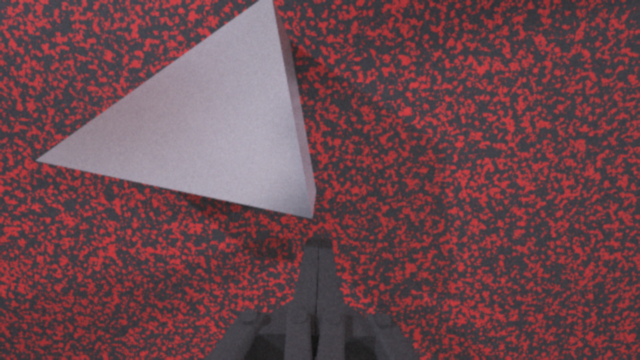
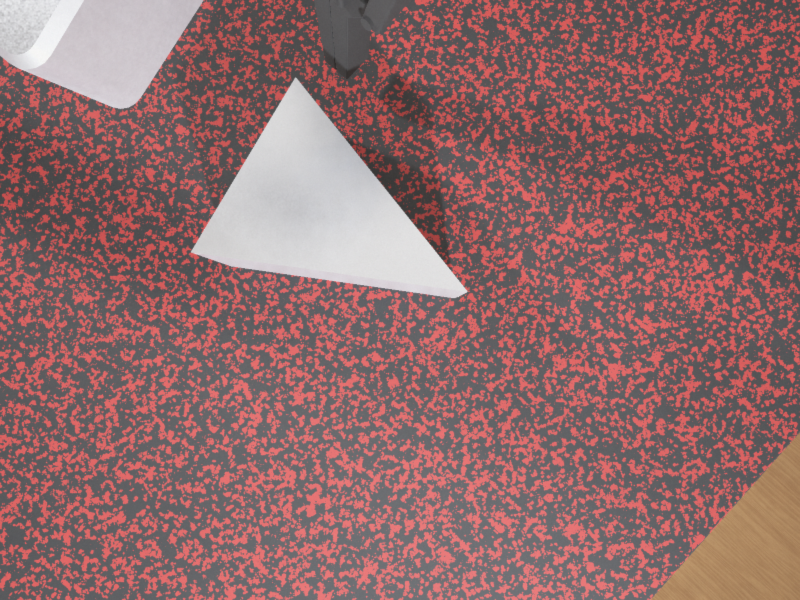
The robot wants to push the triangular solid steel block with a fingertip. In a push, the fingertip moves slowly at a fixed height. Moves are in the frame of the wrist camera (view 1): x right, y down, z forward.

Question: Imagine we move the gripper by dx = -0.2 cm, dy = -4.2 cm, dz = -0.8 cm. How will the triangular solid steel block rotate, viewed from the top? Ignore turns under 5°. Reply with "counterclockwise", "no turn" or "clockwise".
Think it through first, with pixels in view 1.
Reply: The push goes from (319, 251) to (314, 167).
In view 1, it goes mostly up.
The center of mass is at (227, 130). Projected to the push's height, it's at (233, 130).
The push's line passes right of the center of mass.
Pushing up, right of the center of mass, turns it counterclockwise.
Answer: counterclockwise

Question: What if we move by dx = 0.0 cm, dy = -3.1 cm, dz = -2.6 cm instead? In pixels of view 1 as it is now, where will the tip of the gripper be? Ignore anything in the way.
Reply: (318, 192)

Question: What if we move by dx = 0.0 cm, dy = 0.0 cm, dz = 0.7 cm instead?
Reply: (319, 247)

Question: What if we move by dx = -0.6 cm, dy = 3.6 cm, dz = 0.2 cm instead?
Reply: (307, 319)

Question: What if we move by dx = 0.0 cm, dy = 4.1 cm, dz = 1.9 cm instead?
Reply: (319, 312)
